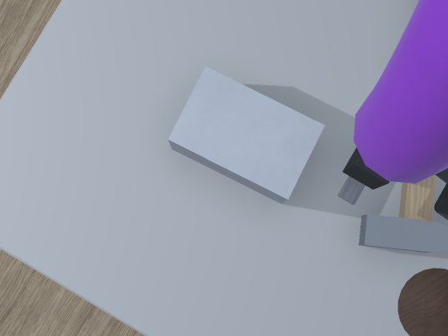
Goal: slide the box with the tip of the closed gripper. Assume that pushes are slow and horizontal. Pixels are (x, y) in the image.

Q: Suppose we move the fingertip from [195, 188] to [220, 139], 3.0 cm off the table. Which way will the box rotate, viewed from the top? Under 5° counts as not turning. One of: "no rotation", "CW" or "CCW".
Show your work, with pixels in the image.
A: In the image, it goes mostly up.
The center of mass is at [245, 137].
The push's line passes left of the center of mass.
Pushing up, left of the center of mass, turns it clockwise.
Answer: CW
